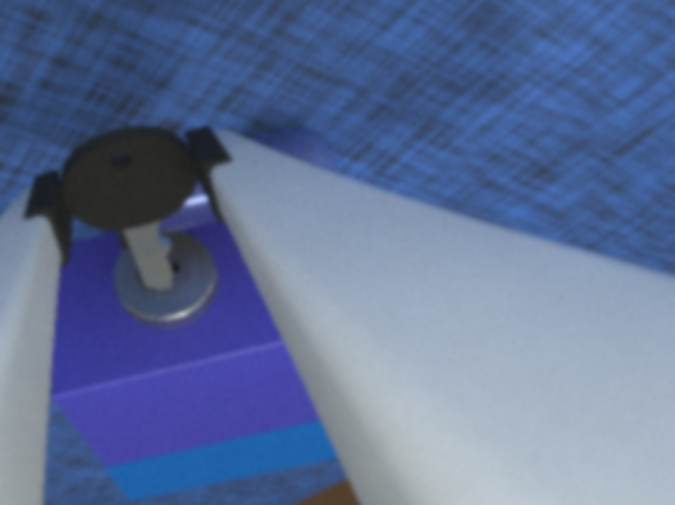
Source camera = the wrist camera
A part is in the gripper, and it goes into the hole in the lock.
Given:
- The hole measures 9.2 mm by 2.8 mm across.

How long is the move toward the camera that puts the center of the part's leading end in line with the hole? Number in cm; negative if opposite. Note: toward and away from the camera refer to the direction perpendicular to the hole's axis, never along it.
-1.22

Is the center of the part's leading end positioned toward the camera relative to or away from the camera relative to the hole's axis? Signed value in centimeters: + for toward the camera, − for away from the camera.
1.22

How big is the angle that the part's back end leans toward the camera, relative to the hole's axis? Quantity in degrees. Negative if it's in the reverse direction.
0

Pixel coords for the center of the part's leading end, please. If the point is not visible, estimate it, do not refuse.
(165, 284)

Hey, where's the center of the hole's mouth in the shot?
(162, 271)

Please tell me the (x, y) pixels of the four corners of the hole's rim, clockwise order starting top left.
(144, 271), (178, 262), (180, 271), (146, 280)

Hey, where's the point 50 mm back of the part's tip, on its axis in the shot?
(115, 143)

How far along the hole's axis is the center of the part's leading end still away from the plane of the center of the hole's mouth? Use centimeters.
1.33 cm

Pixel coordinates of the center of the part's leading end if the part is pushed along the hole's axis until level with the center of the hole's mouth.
(175, 311)

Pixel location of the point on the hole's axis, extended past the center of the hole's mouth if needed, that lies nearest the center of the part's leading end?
(152, 243)
